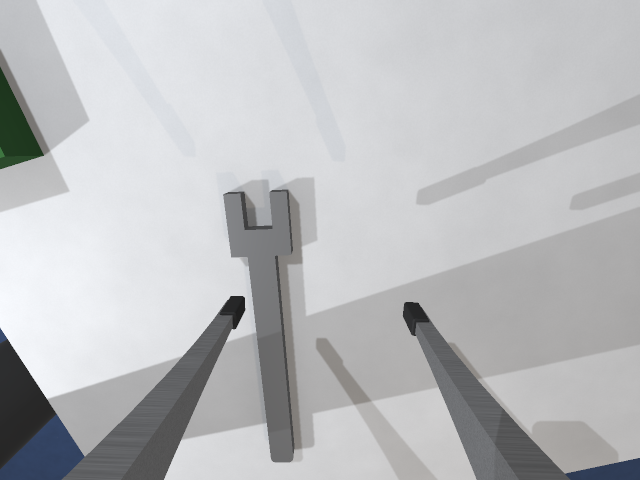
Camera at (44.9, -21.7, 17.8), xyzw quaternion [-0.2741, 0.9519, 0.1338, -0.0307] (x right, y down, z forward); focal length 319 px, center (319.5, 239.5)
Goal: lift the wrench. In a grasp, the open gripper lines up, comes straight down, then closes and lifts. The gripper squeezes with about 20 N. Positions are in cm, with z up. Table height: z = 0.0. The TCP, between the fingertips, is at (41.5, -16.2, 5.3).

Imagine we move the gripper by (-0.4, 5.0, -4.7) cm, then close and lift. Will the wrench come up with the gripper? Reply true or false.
true

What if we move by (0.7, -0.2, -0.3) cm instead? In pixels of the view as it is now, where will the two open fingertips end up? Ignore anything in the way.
(235, 289) and (391, 295)

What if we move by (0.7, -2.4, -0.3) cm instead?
(259, 248) and (421, 254)
